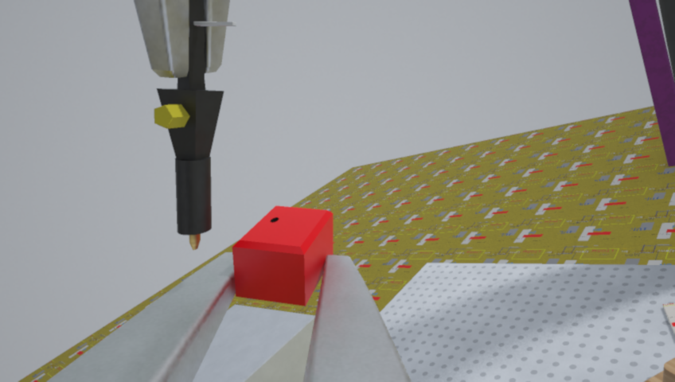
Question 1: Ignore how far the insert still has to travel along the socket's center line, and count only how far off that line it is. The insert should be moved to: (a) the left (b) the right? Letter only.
b

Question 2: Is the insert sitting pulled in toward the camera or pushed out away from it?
Pulled in toward the camera, 17.3 mm.

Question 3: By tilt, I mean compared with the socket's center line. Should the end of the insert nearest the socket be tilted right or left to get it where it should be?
right

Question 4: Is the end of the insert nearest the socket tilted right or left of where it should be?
left

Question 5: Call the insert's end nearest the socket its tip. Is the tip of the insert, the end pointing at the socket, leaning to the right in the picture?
No

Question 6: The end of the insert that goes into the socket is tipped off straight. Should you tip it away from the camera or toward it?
away
